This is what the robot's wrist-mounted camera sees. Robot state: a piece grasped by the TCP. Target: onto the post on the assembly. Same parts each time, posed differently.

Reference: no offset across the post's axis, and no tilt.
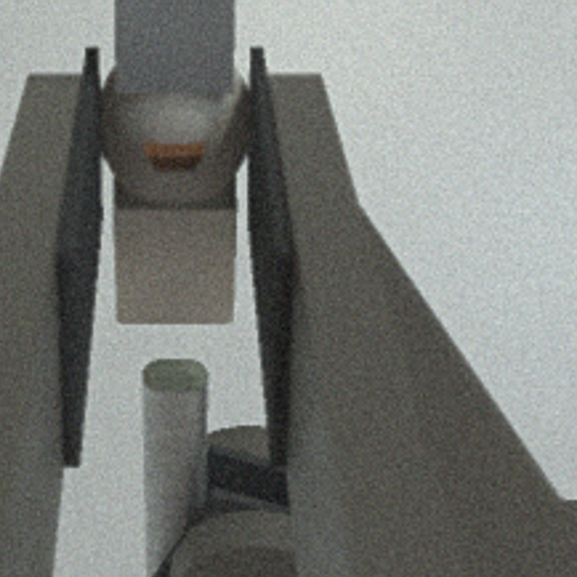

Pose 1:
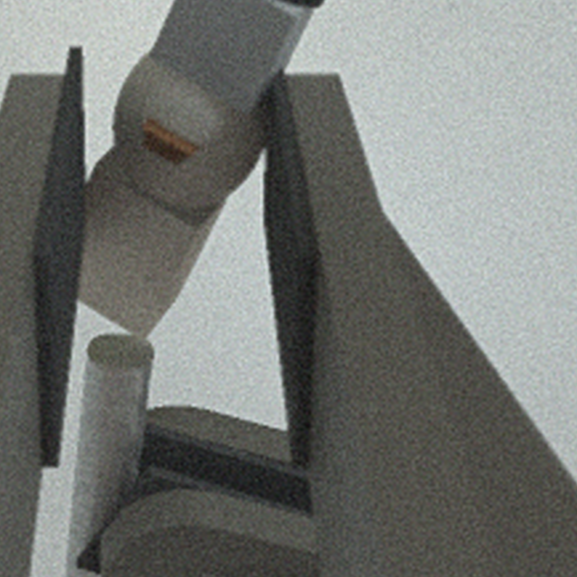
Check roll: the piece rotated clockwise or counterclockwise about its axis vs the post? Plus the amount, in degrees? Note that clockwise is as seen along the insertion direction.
Clockwise, 30°
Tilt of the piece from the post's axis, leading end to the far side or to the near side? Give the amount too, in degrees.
Near side, 2°
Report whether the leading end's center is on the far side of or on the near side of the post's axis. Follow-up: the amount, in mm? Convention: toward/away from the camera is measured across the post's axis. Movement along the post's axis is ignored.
Near side, 0.5 mm
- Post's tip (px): (120, 350)
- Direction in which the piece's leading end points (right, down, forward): [-0.35, 0.77, 0.54]
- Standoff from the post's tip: 8.1 mm

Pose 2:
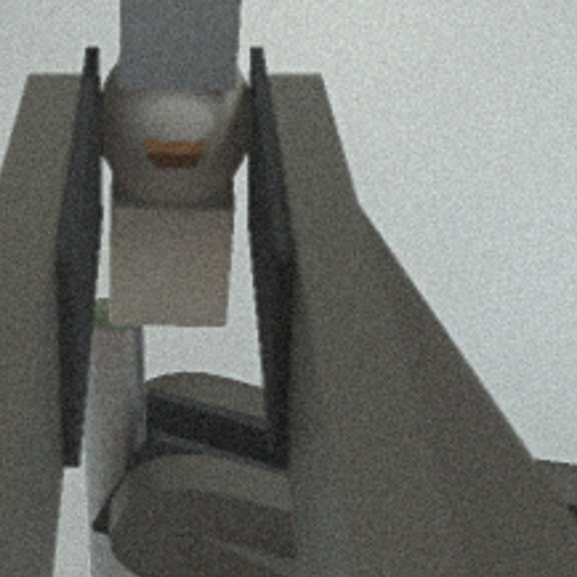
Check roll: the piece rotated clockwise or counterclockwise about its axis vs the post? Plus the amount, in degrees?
Counterclockwise, 1°
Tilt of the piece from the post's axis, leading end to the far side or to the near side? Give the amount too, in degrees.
Near side, 1°
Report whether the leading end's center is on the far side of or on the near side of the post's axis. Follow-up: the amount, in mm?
Near side, 3.7 mm
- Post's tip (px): (110, 314)
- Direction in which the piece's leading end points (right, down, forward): [-0.03, 0.81, 0.58]
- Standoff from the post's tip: 5.9 mm

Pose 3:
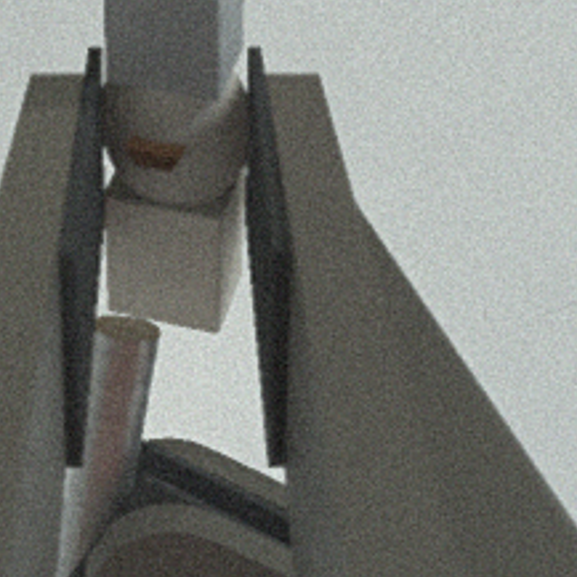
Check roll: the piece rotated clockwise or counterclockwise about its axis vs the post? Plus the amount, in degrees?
Clockwise, 17°
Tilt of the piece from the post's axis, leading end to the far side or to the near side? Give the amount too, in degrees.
Far side, 17°
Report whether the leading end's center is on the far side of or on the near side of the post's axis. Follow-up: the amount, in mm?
Far side, 0.3 mm
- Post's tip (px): (126, 328)
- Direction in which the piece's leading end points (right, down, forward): [0.01, 0.80, 0.61]
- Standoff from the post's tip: 4.2 mm

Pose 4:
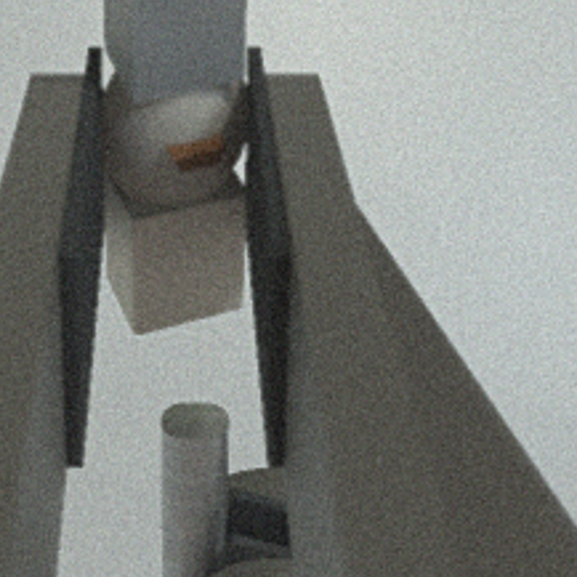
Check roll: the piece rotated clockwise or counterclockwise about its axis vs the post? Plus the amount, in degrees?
Counterclockwise, 20°
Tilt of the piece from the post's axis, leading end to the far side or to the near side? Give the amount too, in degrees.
0°
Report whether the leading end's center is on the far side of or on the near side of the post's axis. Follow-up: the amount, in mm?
Far side, 5.6 mm
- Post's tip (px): (195, 420)
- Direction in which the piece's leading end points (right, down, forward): [0.01, 0.80, 0.61]
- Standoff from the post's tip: 10.3 mm

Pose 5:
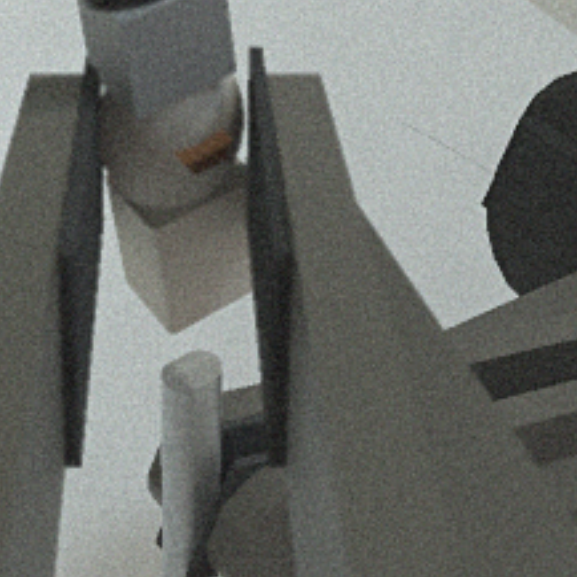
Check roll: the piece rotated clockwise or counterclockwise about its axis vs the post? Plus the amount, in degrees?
Clockwise, 4°
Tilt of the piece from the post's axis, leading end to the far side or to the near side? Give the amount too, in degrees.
Far side, 4°
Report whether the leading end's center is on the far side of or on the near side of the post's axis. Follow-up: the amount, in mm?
Near side, 1.3 mm
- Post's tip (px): (191, 370)
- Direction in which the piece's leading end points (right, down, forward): [0.12, 0.74, 0.66]
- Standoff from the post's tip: 12.7 mm

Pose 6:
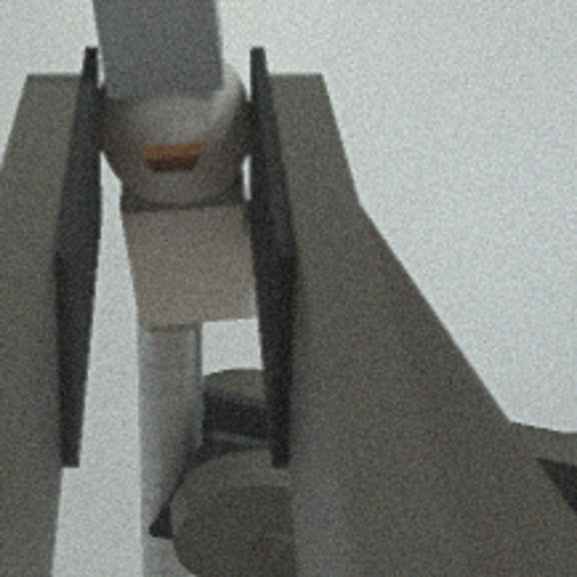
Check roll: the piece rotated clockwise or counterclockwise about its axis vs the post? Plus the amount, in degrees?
Clockwise, 4°
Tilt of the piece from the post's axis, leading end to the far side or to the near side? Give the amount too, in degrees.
0°
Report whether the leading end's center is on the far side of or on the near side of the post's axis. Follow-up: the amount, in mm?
Near side, 1.8 mm
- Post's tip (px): (170, 315)
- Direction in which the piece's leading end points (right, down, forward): [0.11, 0.79, 0.61]
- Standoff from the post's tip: 4.8 mm

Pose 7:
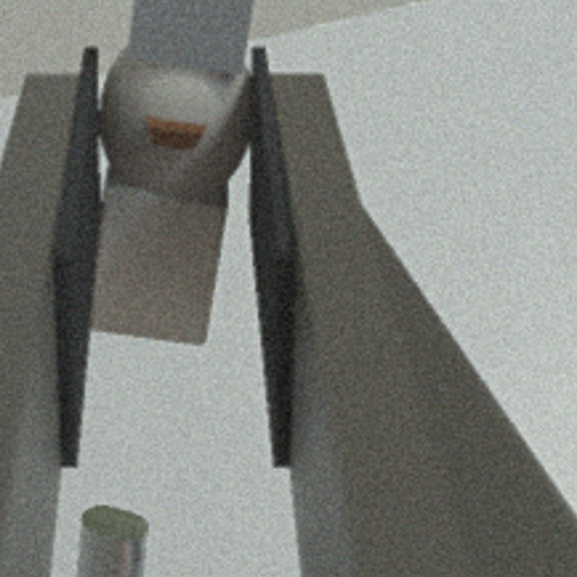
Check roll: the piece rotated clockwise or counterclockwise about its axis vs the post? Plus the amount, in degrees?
Counterclockwise, 17°
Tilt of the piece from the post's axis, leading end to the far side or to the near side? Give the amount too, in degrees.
Far side, 2°
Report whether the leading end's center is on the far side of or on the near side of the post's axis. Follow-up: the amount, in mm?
Far side, 2.8 mm
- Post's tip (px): (115, 522)
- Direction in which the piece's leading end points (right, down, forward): [-0.13, 0.90, 0.41]
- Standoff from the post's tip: 19.8 mm
